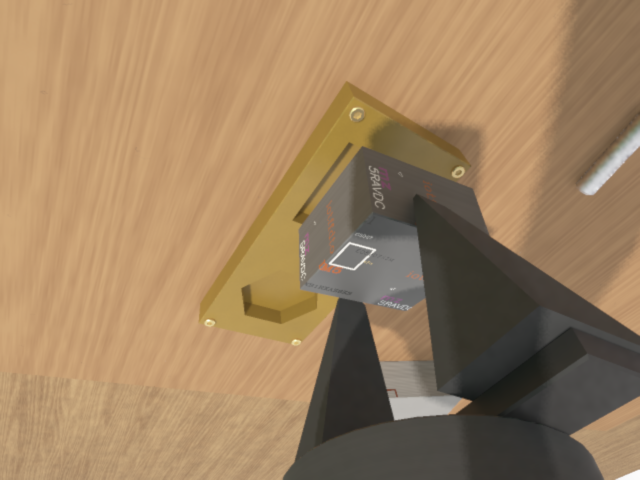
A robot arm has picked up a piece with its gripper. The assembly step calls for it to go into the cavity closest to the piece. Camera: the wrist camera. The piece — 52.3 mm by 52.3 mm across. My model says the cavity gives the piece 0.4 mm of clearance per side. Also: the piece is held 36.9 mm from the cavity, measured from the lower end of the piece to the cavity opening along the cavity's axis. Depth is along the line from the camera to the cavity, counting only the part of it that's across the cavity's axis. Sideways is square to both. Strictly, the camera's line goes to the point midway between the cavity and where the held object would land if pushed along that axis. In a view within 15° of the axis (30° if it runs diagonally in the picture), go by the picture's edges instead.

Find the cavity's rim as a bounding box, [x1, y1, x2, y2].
[292, 141, 430, 250]
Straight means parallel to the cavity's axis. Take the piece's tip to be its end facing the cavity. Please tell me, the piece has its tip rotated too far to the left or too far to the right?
Too far to the right.
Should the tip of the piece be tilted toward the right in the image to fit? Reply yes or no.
no
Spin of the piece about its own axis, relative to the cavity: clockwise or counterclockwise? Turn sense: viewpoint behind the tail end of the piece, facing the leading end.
counterclockwise
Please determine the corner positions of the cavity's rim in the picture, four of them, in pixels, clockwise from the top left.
(349, 141), (430, 184), (369, 250), (292, 220)
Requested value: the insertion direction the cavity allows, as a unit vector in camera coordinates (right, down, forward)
[-0.14, -0.68, 0.72]
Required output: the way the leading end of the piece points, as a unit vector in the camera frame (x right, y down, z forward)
[-0.05, -0.81, 0.58]
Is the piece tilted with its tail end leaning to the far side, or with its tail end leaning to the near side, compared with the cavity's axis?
far side
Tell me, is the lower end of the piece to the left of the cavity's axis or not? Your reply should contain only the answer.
no
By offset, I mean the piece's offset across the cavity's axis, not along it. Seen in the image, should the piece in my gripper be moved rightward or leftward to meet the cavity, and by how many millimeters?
Leftward, 8.1 mm
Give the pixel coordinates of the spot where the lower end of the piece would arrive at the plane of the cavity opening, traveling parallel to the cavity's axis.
(362, 161)
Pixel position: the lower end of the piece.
(381, 209)
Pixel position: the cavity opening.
(360, 202)
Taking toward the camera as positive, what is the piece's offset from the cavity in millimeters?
24.3 mm
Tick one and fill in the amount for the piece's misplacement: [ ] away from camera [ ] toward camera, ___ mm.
Toward camera, 24.3 mm
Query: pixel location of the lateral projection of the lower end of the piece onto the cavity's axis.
(377, 251)
